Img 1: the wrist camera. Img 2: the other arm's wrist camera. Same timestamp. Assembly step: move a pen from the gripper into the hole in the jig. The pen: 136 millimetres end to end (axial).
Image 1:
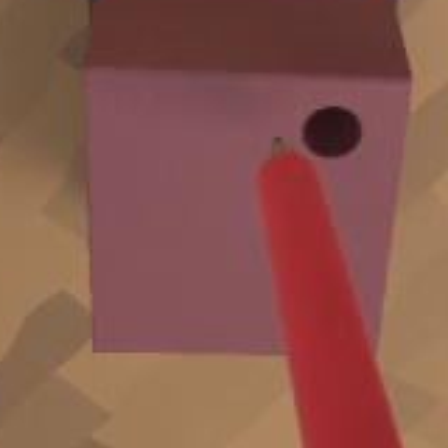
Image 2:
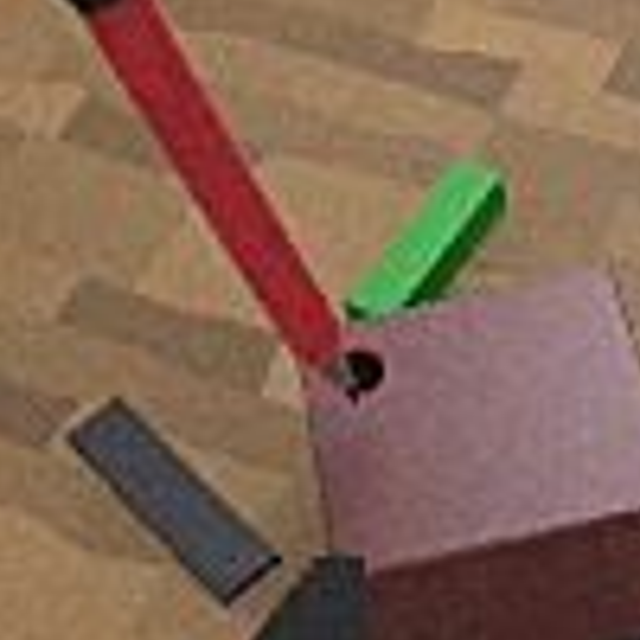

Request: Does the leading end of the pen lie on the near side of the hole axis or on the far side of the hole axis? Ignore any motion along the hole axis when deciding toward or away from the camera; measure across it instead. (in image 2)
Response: near side

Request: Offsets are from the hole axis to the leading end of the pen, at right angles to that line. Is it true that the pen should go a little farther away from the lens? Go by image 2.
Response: Yes

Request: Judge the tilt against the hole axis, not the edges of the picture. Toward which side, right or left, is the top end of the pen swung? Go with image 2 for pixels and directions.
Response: left

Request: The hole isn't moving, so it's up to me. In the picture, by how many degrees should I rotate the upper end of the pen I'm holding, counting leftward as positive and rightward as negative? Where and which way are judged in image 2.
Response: -12°
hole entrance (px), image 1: (332, 132)
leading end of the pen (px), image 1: (277, 139)
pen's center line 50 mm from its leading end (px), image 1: (306, 259)
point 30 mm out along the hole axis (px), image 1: (344, 228)
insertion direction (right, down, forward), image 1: [-0.06, -0.57, 0.82]
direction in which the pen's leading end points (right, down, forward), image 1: [-0.11, -0.40, 0.91]
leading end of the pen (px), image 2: (356, 401)
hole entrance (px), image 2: (357, 372)
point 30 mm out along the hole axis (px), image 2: (333, 274)
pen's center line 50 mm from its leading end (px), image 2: (252, 235)
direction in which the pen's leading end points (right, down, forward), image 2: [0.23, 0.64, 0.73]
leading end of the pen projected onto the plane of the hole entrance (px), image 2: (359, 415)
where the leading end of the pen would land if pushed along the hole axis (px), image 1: (276, 125)

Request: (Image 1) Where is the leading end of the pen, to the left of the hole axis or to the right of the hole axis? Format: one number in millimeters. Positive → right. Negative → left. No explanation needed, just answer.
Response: -9.9

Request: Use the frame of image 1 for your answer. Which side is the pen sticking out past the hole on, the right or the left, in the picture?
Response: left
